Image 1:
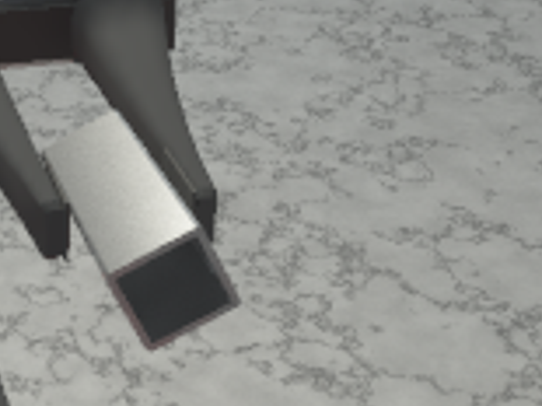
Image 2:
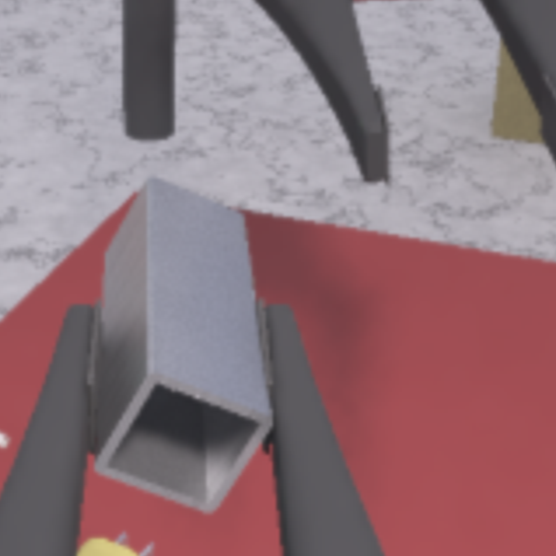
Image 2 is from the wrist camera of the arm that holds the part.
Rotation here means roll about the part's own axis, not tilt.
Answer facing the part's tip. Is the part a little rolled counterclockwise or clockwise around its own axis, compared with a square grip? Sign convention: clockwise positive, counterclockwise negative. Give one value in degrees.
-26.6
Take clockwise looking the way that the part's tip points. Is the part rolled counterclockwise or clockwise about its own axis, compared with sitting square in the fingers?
clockwise
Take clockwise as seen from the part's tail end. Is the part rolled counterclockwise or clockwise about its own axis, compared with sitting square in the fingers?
clockwise
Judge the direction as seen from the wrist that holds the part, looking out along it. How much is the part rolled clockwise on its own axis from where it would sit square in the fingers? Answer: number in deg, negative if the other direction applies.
26.6
